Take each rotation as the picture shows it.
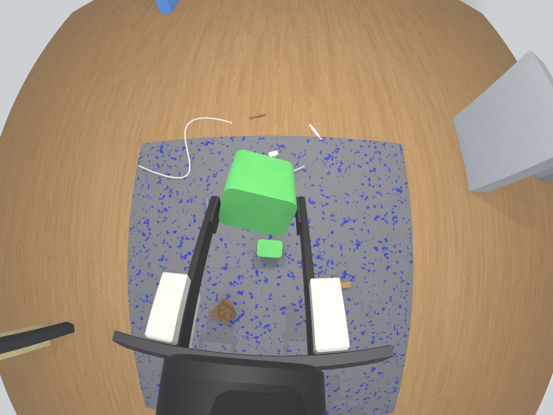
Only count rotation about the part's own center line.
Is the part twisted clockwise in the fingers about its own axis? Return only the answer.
Yes
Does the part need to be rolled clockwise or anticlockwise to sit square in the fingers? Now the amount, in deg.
16.9 deg anticlockwise
